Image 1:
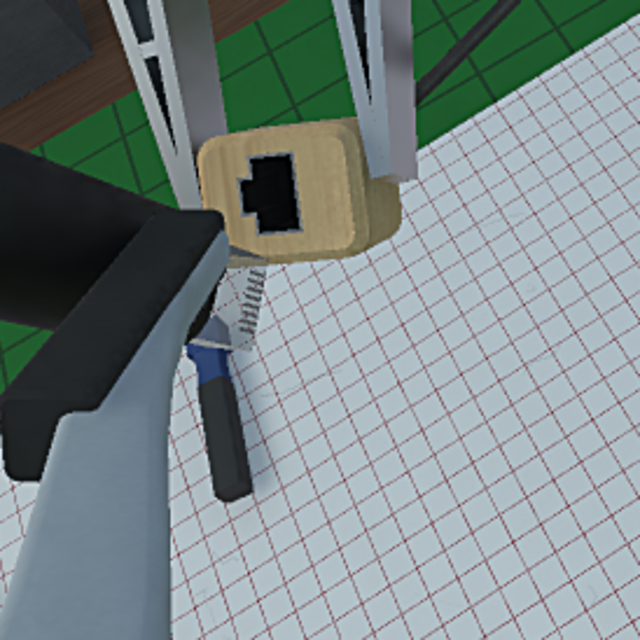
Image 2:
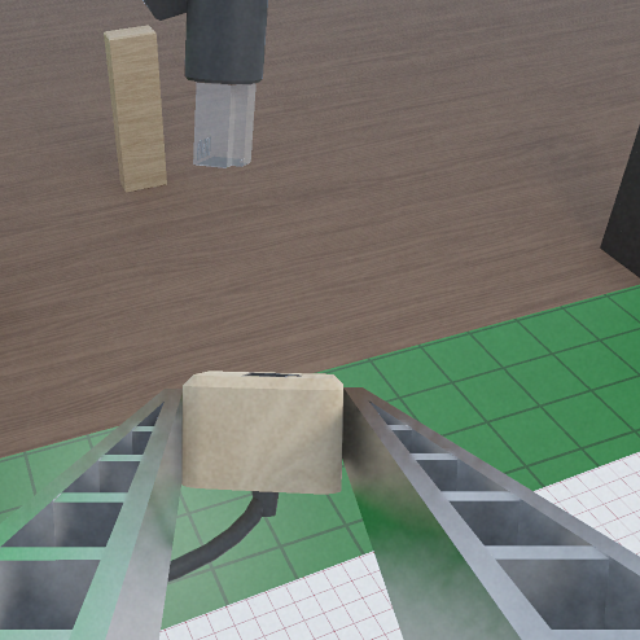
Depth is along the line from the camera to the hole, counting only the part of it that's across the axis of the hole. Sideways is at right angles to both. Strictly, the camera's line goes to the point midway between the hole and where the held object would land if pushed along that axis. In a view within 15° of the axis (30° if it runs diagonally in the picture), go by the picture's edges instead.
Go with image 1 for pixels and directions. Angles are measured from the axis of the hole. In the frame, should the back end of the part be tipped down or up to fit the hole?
down
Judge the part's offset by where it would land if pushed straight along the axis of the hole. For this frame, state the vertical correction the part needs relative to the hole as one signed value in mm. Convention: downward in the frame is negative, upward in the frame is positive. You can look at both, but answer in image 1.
+12 mm
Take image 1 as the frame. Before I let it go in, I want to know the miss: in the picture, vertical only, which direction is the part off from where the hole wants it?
Down
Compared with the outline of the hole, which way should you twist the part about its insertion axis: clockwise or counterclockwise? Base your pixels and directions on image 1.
Twist it counterclockwise.
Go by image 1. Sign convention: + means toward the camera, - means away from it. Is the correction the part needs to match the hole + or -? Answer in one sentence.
The correction is -.
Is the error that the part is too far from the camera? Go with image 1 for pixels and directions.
No
